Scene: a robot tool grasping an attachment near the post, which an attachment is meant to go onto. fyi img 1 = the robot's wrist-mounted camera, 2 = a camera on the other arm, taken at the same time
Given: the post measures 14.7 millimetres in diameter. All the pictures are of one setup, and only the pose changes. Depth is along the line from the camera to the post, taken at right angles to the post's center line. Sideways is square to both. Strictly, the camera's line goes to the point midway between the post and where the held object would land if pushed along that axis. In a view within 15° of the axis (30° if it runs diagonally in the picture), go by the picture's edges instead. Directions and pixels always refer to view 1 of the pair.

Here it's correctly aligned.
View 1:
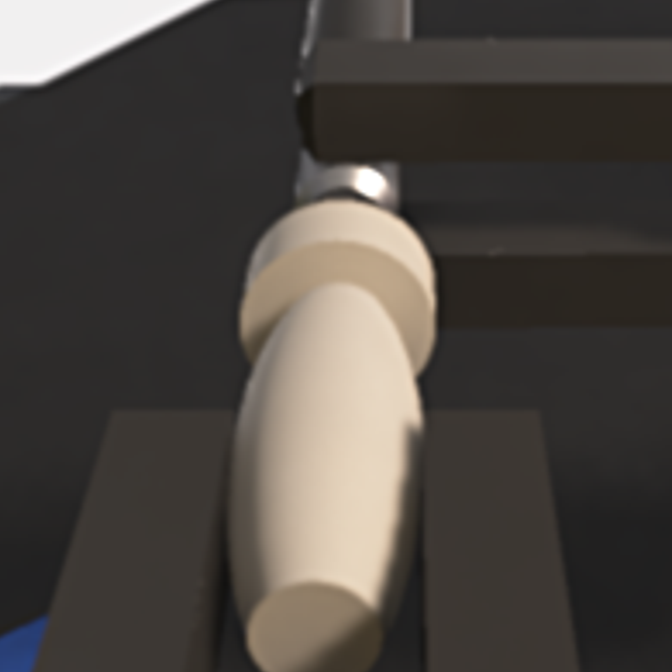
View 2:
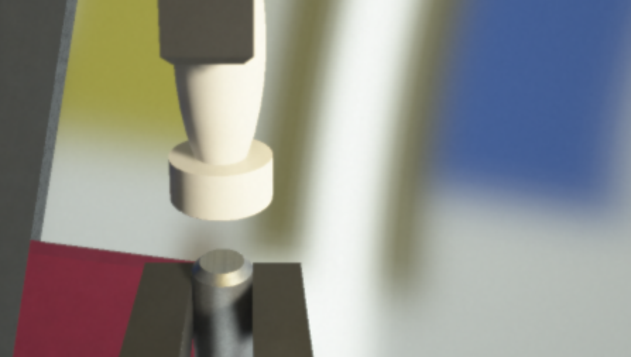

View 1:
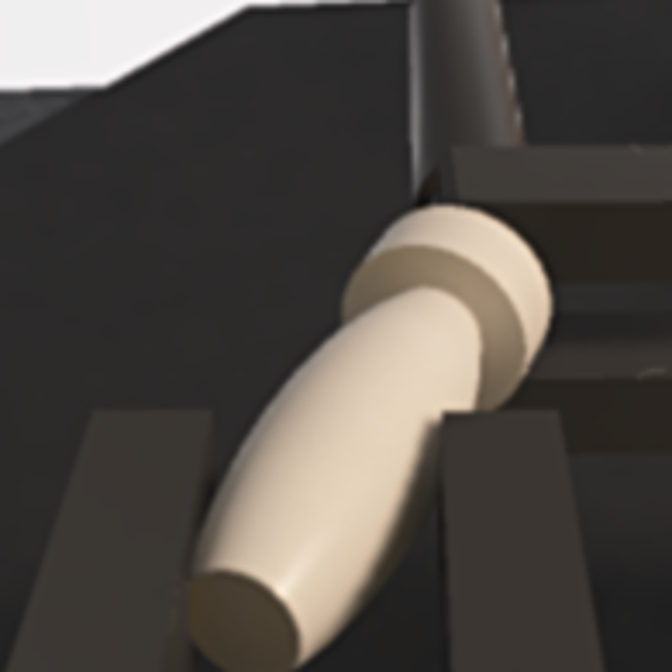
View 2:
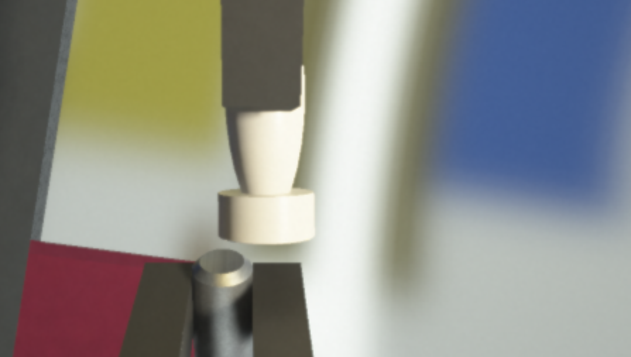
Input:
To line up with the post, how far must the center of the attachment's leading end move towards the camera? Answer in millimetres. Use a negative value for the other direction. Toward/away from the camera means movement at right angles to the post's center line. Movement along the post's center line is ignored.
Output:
-11.0

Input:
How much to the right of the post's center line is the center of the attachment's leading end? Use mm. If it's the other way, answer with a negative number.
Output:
-3.2
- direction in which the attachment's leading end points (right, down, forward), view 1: [0.34, -0.29, 0.89]

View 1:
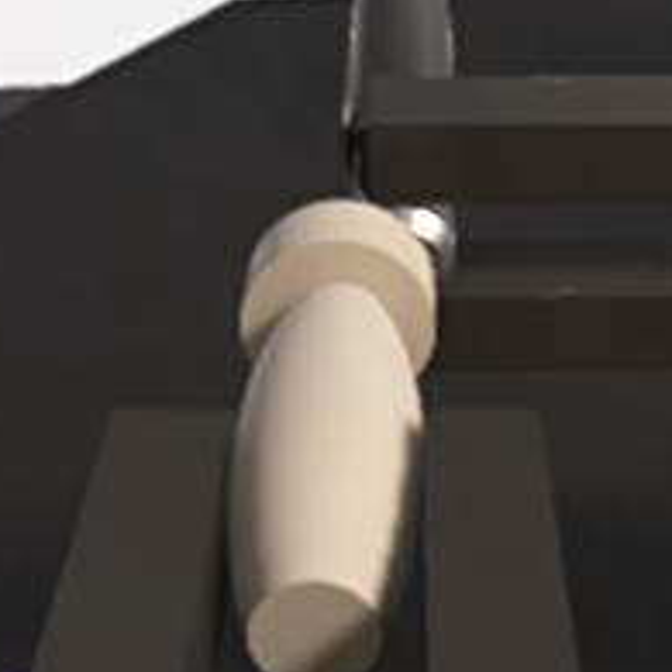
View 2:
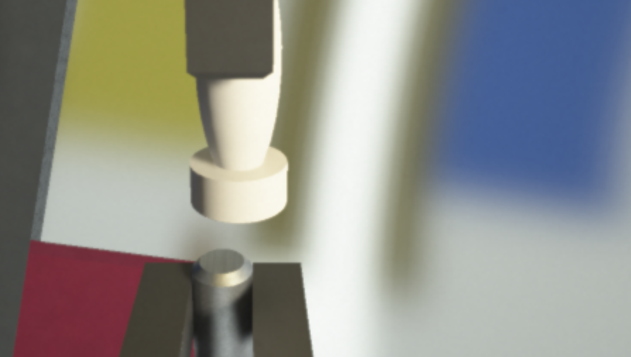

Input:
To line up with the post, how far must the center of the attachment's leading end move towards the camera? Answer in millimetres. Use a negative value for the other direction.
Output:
-3.6

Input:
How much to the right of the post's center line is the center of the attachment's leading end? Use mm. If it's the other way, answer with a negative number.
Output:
-8.0

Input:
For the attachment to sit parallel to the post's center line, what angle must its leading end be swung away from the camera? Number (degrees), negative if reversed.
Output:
0
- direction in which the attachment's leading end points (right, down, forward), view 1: [-0.01, -0.30, 0.95]

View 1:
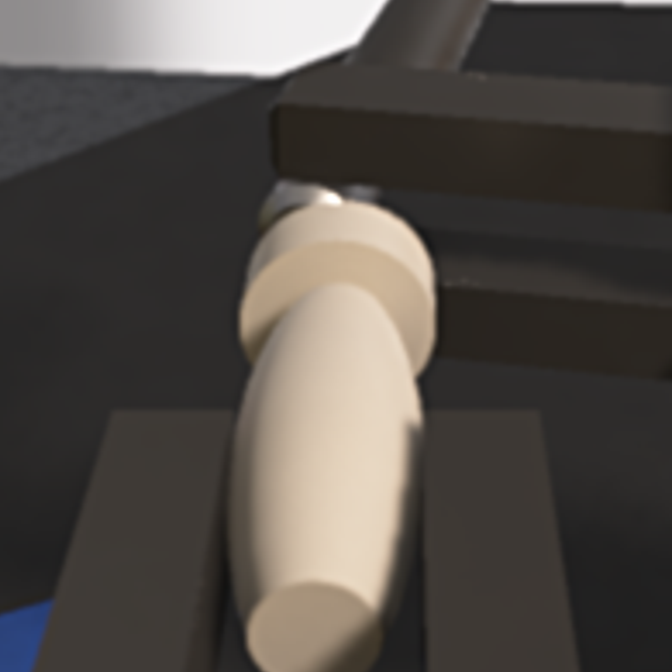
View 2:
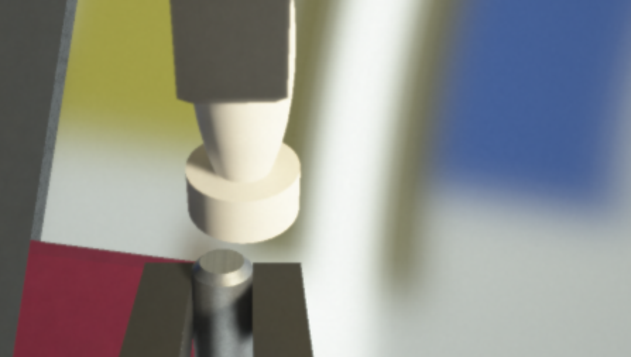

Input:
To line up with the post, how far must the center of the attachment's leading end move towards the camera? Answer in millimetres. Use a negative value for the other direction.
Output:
-9.2

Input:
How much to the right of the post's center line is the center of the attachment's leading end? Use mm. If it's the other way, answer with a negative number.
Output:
+7.2
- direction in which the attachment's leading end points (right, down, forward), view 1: [-0.01, -0.30, 0.95]
